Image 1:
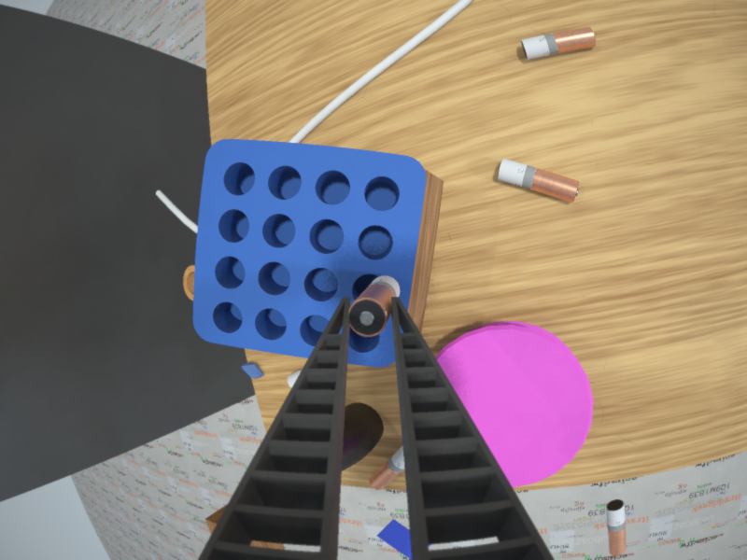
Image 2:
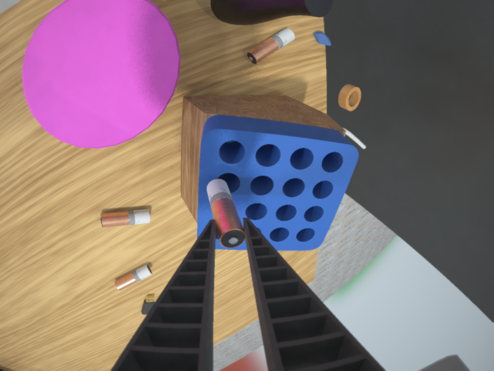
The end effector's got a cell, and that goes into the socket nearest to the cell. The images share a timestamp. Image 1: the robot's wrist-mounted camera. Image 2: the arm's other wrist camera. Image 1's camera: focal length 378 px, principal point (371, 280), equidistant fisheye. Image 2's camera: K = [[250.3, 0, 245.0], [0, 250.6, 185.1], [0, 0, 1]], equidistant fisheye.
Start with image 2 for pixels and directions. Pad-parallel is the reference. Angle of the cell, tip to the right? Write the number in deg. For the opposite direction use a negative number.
-10
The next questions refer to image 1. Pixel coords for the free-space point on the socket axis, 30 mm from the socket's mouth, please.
(369, 304)
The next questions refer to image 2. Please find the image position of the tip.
(217, 187)
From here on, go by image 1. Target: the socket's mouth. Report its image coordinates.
(369, 290)
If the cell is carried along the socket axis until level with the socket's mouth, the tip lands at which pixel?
(384, 289)
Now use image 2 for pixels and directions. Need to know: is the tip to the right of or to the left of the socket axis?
Left
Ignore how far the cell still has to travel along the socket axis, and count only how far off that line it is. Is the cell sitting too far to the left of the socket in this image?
Yes
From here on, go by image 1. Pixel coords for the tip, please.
(385, 290)
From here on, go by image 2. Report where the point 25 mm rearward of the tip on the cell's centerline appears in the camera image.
(223, 210)
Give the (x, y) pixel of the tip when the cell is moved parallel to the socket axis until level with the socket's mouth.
(217, 185)
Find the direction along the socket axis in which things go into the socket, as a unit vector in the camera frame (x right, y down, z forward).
[-0.09, -0.56, 0.83]
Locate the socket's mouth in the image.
(228, 183)
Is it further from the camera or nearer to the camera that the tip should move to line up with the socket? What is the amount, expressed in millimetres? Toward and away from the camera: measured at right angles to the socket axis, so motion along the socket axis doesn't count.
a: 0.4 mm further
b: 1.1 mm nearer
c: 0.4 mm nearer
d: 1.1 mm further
b
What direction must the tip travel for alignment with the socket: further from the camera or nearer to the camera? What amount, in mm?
1.1 mm nearer
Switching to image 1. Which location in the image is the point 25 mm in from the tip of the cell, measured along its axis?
(377, 301)
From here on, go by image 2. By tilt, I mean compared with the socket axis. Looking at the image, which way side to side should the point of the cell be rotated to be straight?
Right
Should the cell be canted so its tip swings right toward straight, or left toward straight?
Right
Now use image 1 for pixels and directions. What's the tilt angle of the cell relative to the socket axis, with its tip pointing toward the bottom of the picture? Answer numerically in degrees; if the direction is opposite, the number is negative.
-1
